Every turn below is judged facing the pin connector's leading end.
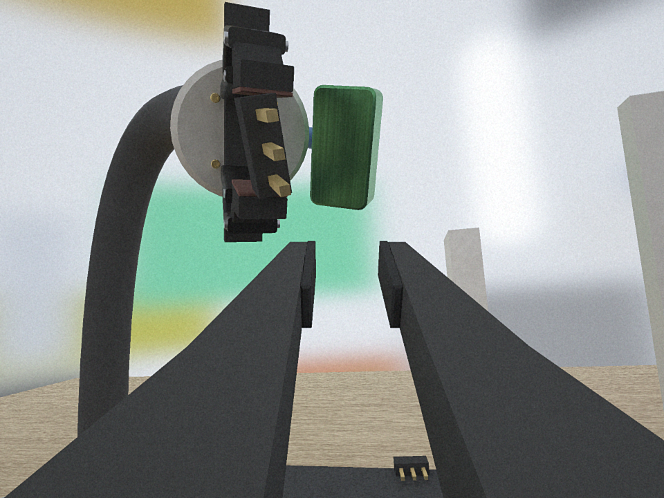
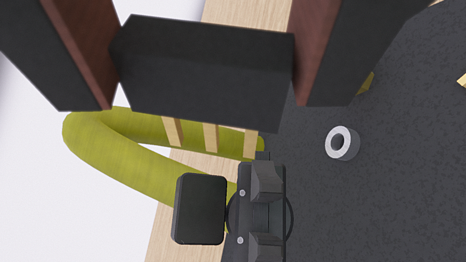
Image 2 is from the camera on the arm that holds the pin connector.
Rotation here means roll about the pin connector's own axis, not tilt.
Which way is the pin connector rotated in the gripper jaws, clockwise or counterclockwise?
Counterclockwise
